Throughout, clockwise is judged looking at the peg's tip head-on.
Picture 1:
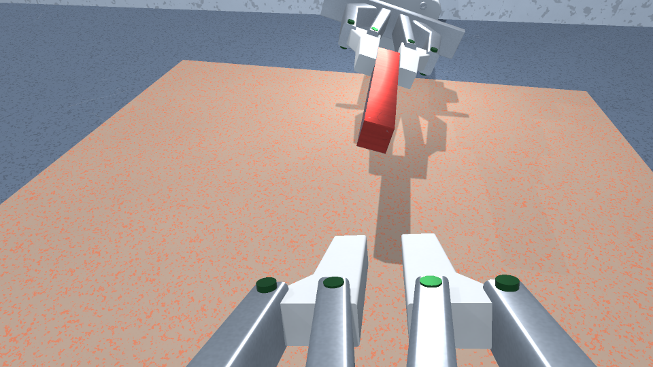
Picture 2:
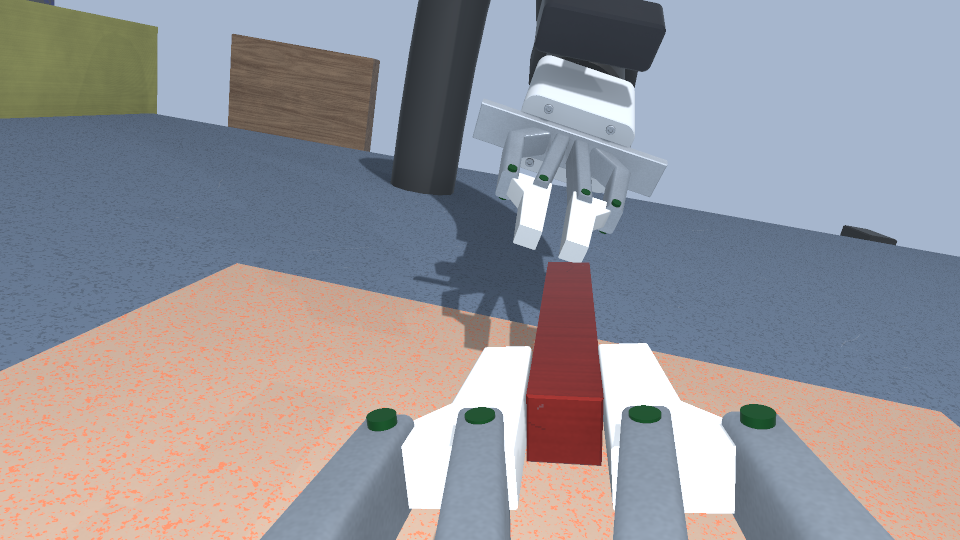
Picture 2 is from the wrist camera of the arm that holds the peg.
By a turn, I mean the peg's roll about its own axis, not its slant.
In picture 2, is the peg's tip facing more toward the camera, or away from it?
away

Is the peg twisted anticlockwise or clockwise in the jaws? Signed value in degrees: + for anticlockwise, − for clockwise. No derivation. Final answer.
+3
